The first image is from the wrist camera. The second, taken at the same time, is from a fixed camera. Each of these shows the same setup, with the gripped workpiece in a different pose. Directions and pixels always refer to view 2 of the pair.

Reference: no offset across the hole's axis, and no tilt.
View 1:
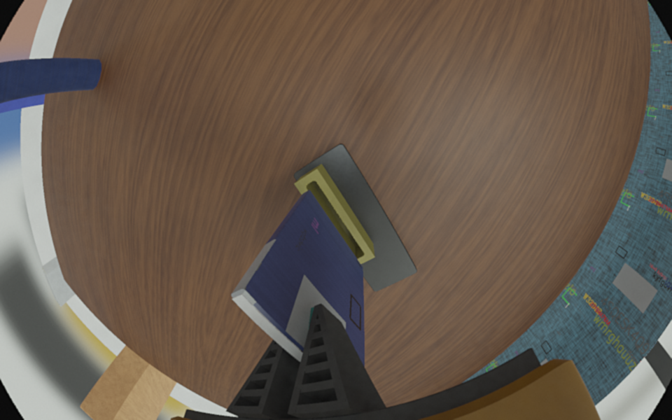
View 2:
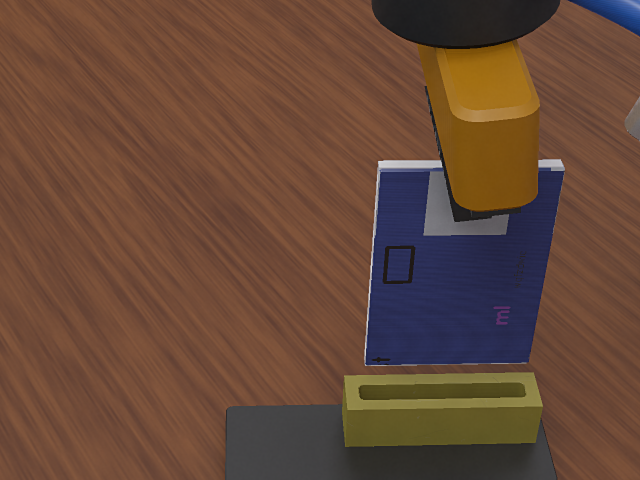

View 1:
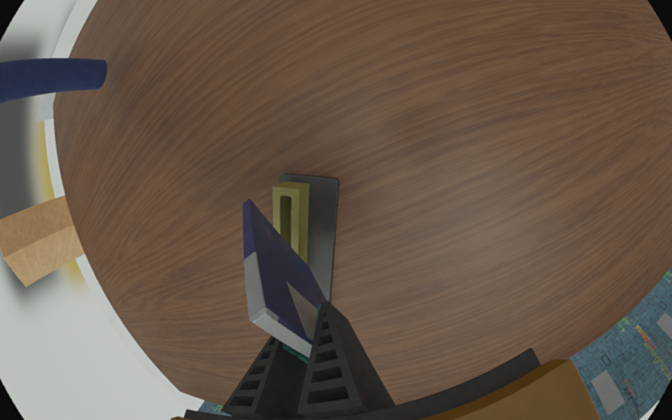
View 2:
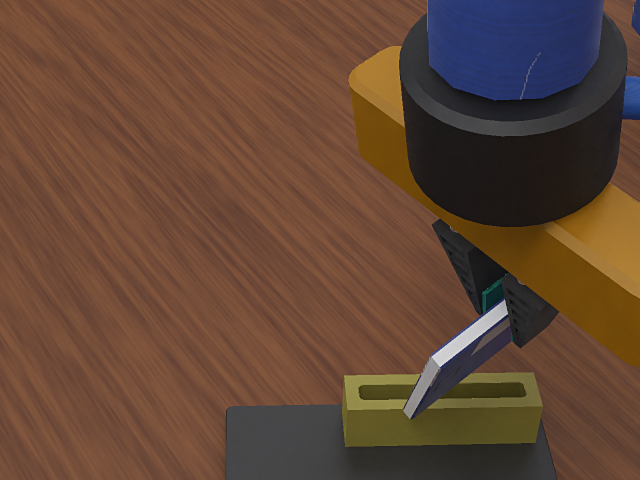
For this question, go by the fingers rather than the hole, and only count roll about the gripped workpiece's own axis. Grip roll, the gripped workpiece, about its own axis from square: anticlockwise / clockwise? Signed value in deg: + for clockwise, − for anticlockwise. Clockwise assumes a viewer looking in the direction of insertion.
4
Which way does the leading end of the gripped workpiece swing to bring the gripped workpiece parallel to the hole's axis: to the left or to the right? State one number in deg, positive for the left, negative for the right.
-6
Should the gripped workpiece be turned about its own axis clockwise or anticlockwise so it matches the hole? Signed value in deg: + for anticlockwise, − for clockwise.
-36
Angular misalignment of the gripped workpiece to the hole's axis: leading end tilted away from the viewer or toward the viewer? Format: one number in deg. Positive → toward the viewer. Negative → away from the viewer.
-33
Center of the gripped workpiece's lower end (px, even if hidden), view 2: (469, 365)
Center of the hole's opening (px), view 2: (442, 390)
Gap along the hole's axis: 17.7 mm

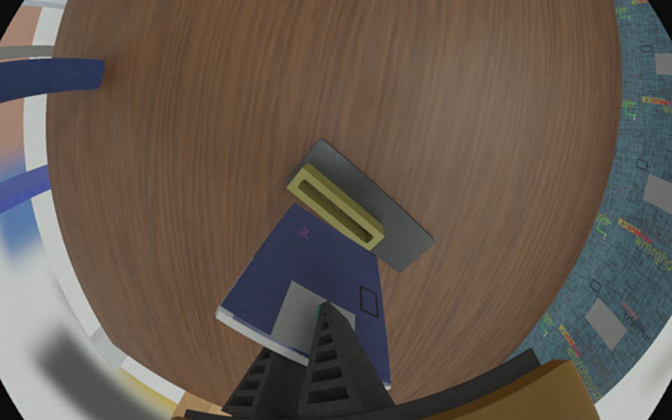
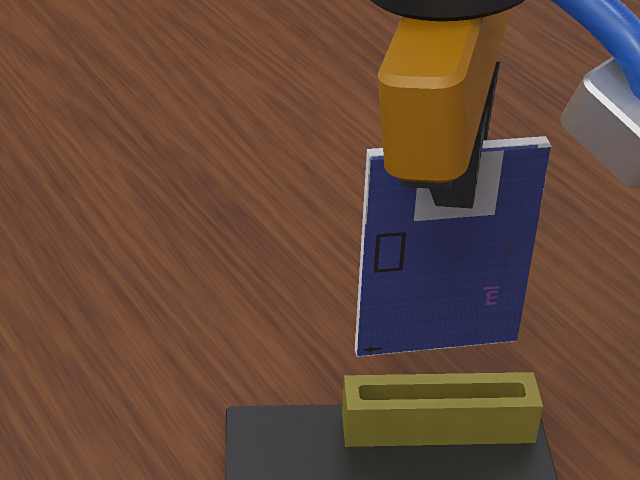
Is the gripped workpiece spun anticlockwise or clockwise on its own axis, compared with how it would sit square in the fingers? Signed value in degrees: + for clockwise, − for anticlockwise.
-24
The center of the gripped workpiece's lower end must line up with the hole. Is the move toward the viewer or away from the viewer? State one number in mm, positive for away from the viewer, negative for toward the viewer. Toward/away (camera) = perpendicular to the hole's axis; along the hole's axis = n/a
-3.3
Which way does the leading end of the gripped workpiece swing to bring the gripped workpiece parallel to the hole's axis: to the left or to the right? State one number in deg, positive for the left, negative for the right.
0
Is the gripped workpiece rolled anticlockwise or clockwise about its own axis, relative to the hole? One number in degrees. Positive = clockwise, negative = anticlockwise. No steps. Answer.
-6
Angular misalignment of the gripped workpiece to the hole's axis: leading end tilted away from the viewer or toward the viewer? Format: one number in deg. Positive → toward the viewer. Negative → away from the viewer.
0
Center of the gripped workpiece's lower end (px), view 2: (436, 345)
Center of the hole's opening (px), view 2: (442, 390)
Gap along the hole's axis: 25.4 mm

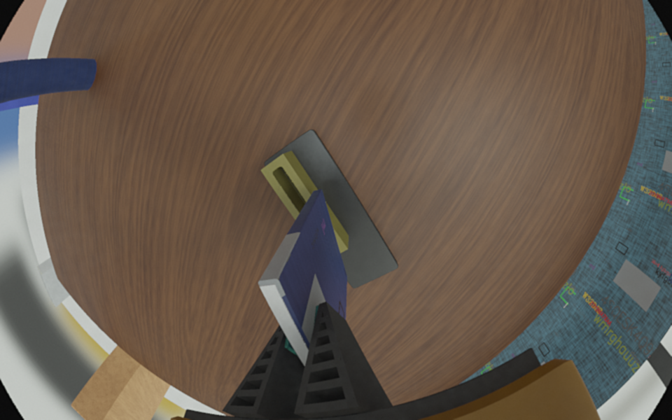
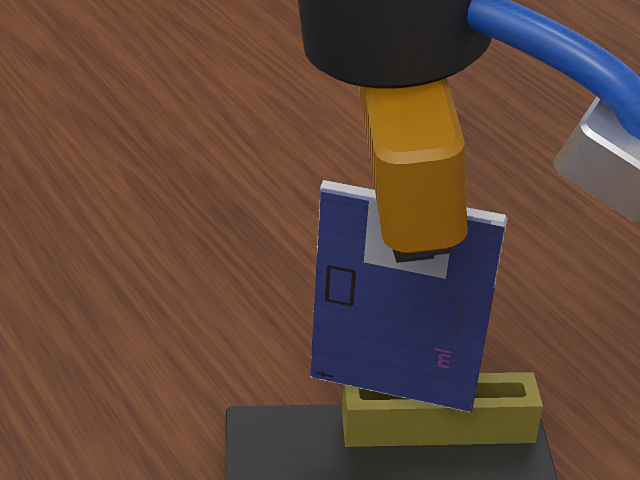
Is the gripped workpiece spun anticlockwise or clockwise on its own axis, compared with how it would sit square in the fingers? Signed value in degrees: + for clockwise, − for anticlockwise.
18
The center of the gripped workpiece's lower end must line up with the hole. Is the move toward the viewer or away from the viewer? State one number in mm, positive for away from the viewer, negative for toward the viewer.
13.9
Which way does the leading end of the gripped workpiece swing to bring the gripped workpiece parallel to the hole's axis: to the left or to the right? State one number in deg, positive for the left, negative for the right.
-1
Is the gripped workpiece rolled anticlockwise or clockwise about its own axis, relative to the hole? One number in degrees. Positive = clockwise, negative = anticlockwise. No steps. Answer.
18
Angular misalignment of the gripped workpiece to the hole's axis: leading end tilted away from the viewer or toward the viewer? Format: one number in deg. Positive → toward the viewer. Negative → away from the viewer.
-1
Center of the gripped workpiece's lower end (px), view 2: (391, 391)
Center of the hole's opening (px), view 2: (442, 390)
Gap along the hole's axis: 9.6 mm
